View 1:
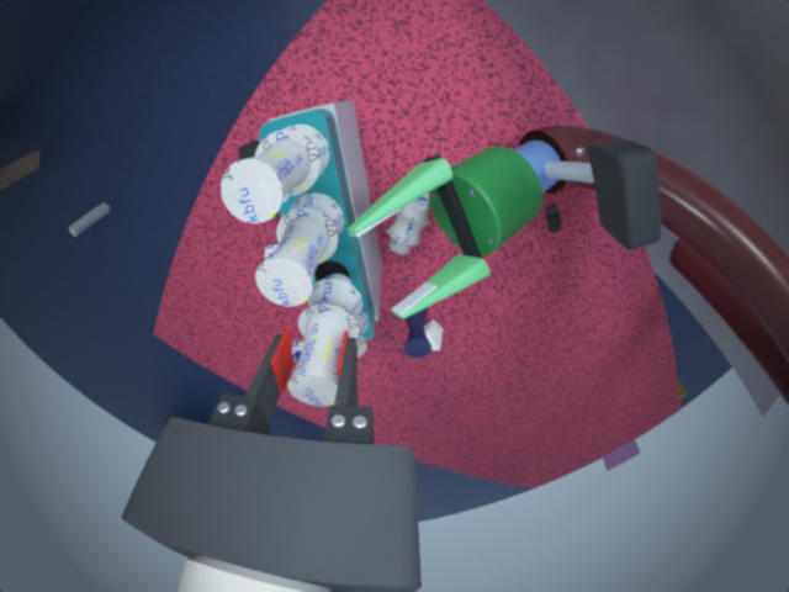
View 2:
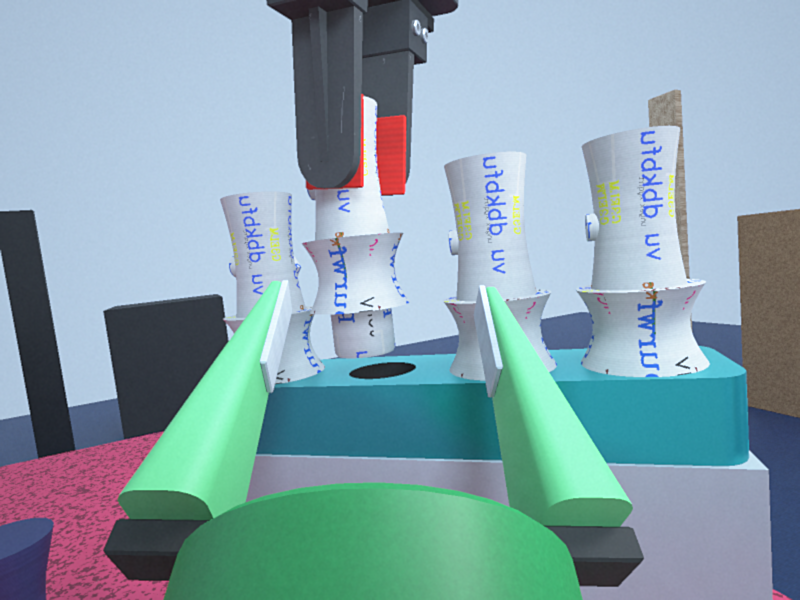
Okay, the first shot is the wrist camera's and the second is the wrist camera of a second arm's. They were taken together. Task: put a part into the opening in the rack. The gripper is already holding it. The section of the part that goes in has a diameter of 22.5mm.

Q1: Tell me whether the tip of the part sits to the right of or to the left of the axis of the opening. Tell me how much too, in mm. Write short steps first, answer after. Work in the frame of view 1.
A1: Tip at [338, 286], opening at [331, 276]
Gap along the axis ≈ 8.4 mm
Pushed straight in, it lands at [339, 279]
Its miss has a component of 8.8 px to the right
Scale that way ≈ 1.39 px/mm
Offset = 8.8 / 1.39 = 6.3 mm
Answer: 6.3 mm right
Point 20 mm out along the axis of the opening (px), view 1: [327, 292]
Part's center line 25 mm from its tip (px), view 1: [332, 309]
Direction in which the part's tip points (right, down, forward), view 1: [0.00, -0.61, 0.79]
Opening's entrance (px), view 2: [382, 370]
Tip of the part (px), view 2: [365, 351]
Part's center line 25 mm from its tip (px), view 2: [358, 284]
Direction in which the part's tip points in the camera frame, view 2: [0.10, 0.99, 0.09]
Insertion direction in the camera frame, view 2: [0.10, 0.99, 0.09]
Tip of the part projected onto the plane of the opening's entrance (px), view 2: [368, 373]
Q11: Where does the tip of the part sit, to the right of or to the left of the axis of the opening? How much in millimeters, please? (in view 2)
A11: 5.5 mm left
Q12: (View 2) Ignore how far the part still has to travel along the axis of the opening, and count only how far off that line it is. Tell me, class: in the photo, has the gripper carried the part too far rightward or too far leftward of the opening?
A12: It has carried it too far leftward.
